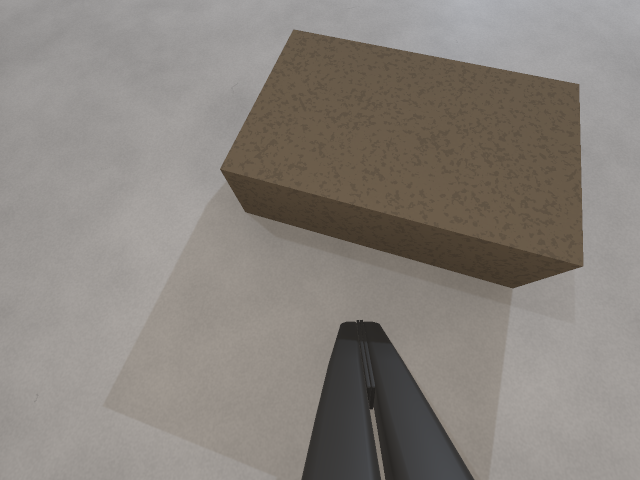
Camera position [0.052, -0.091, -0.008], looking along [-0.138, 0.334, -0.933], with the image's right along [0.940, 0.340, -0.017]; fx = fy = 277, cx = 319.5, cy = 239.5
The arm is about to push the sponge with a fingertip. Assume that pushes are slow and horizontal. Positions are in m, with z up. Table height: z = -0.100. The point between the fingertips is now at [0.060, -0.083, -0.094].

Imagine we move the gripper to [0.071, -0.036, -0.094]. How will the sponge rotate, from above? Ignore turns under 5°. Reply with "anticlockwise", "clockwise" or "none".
anticlockwise

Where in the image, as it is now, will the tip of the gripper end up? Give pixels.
[430, 206]

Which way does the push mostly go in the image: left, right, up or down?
up

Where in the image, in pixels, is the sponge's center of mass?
[398, 153]

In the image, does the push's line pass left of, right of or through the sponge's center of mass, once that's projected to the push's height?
Right of it

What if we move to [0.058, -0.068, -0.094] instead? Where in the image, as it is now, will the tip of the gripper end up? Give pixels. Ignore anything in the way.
[368, 279]

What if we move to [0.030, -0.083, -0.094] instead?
[266, 295]
